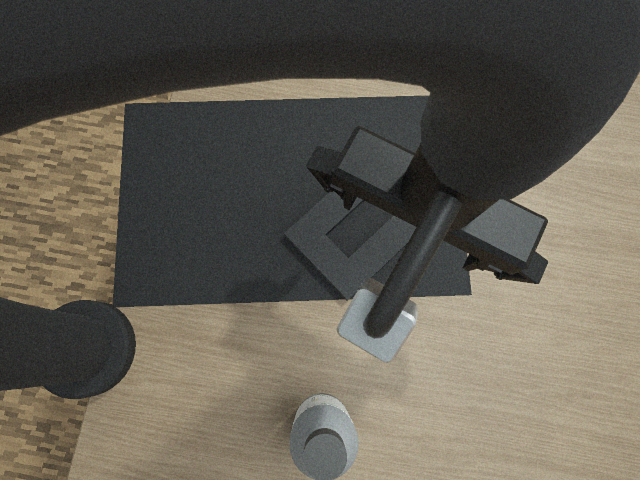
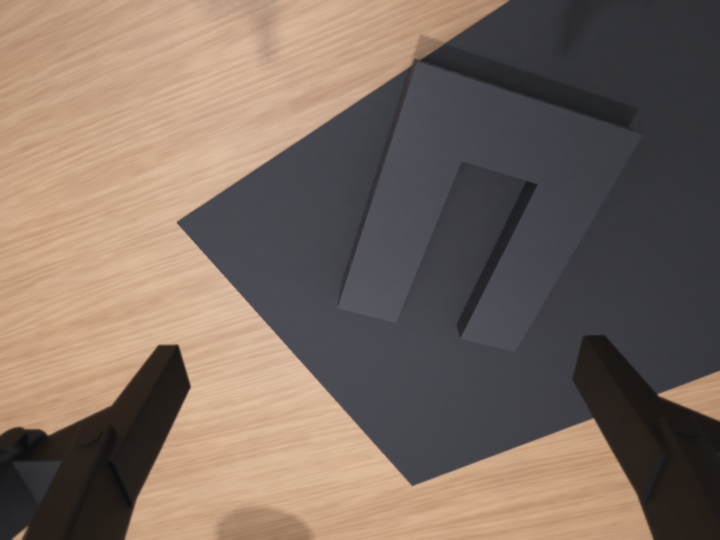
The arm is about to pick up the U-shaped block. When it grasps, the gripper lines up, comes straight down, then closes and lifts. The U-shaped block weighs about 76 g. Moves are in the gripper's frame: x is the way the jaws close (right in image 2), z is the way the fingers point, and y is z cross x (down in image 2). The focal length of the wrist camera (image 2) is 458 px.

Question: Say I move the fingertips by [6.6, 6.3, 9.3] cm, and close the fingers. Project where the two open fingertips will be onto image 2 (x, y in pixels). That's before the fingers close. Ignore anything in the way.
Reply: [409, 334] and [614, 329]

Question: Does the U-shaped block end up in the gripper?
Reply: Yes.

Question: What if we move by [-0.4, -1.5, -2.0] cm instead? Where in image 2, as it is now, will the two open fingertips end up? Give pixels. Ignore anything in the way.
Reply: [115, 377] and [612, 368]

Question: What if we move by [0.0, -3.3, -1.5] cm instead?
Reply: [120, 287] and [642, 273]

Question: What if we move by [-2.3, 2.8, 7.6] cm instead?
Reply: [208, 299] and [439, 293]

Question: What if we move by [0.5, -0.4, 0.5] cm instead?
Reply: [205, 341] and [590, 333]
